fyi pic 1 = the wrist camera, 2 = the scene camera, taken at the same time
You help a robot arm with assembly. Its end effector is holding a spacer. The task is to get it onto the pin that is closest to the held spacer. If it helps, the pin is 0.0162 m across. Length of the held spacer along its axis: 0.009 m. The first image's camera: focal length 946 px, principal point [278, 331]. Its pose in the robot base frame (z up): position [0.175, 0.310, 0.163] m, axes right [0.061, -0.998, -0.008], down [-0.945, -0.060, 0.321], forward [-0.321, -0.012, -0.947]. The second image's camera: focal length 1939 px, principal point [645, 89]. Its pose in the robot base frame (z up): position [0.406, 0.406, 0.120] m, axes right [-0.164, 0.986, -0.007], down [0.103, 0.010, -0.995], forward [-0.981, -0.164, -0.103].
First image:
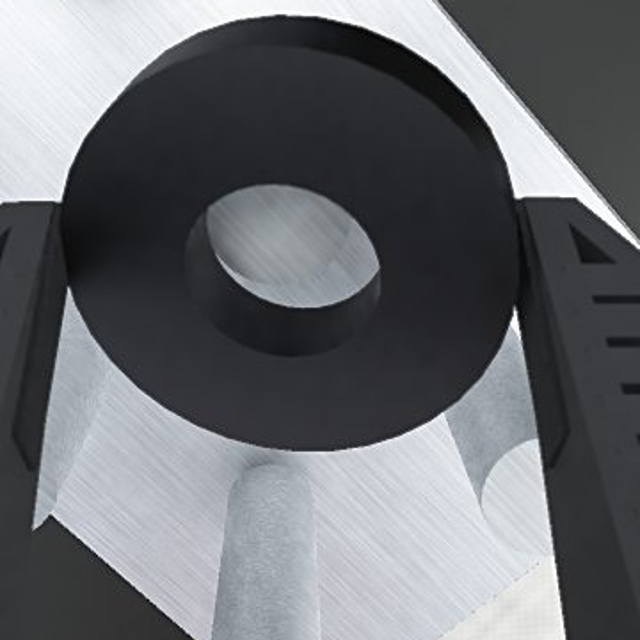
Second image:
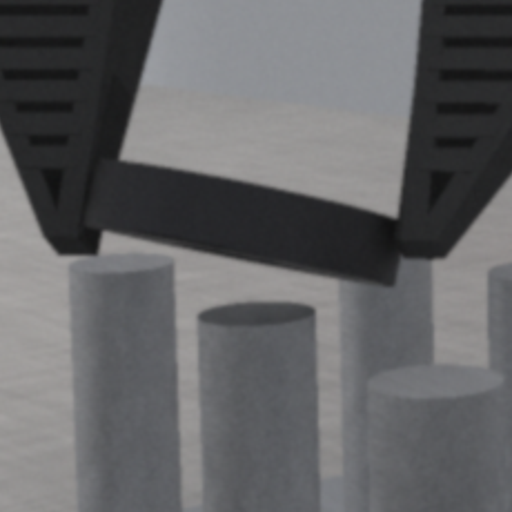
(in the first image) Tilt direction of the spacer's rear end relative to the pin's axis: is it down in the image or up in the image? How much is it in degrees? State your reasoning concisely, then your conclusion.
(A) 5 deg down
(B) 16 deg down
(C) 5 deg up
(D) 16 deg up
Leading end at [296, 230]
10 mm back along its center line: [278, 281]
If it were straight, that would be at [297, 254]
The difference has a component of 28.4 px down in the image
At about 10.6 px/mm, that's 28.4 / 10.6 = 2.7 mm
Its rear end leans asin(2.7 / 10) = 16° that way, so its leading end points up in the image
So: B
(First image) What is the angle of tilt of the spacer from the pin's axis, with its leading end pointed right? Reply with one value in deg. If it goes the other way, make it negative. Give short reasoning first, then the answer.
Leading end at [296, 230]
10 mm back along its center line: [278, 281]
If it were straight, that would be at [297, 254]
The difference has a component of 18.6 px left
At about 10.94 px/mm, that's 18.6 / 10.94 = 1.7 mm
Its rear end leans asin(1.7 / 10) = 10° that way, so its leading end points right
So: 10
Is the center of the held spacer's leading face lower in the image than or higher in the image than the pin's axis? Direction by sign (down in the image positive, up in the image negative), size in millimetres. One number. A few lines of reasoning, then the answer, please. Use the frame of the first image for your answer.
Leading end at [296, 230], pin at [277, 213]
Gap along the axis ≈ 7.9 mm
Pushed straight on, it lands at [295, 214]
Its miss has a component of 0.7 px down in the image
Scale that way ≈ 9.09 px/mm
Offset = 0.7 / 9.09 = 0.1 mm
So: 0.1
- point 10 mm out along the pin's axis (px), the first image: [276, 234]
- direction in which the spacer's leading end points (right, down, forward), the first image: [0.18, -0.56, 0.81]
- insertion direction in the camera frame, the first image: [0.01, -0.32, 0.95]
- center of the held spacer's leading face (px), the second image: [241, 257]
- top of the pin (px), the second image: [256, 313]
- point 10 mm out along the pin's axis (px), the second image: [254, 242]
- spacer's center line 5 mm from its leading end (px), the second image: [249, 221]
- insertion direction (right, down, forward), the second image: [0.01, 0.99, 0.10]
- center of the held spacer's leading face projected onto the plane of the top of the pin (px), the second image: [242, 313]
